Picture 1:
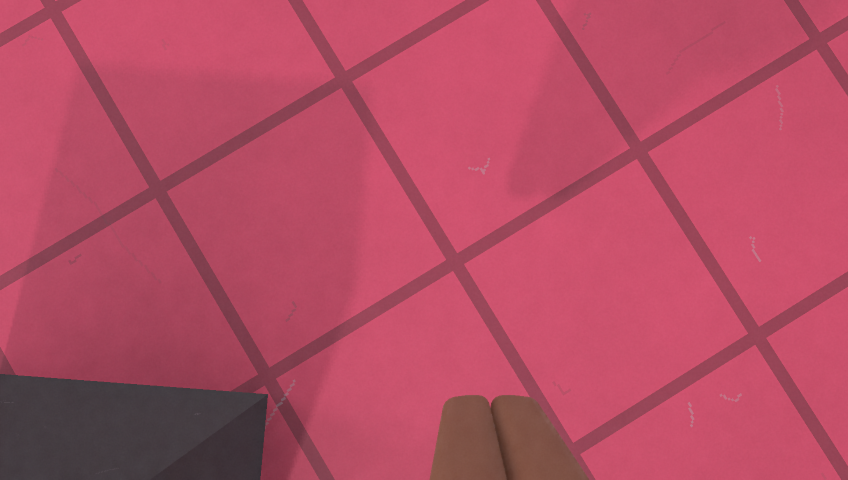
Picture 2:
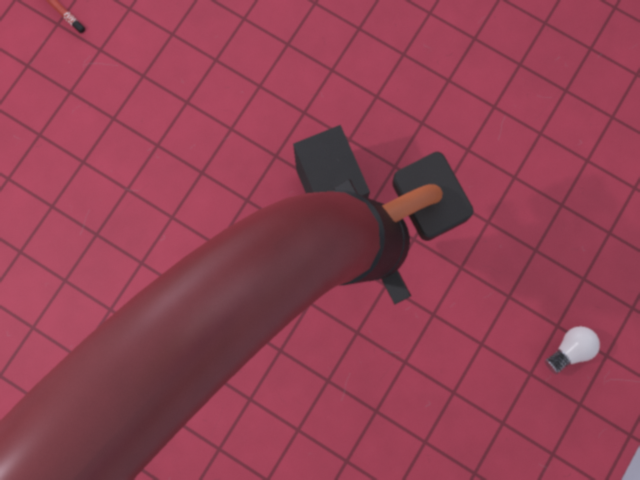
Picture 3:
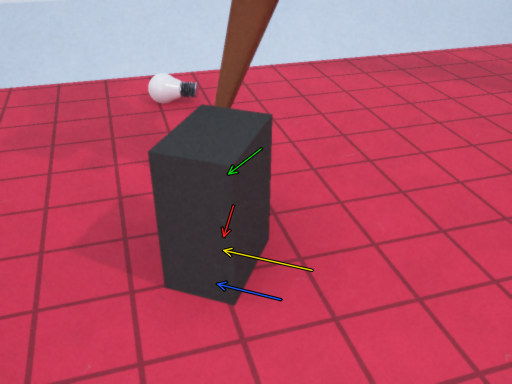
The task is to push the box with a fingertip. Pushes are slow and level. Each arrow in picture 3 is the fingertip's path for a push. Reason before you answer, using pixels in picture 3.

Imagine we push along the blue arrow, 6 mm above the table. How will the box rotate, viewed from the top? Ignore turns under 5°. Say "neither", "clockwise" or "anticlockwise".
Center of mass: (217, 202)
Path: (281, 299) to (217, 284)
Looking along the push, its line passes 25 mm left of the center of mass.
Pushing on the left turns it clockwise.
Answer: clockwise
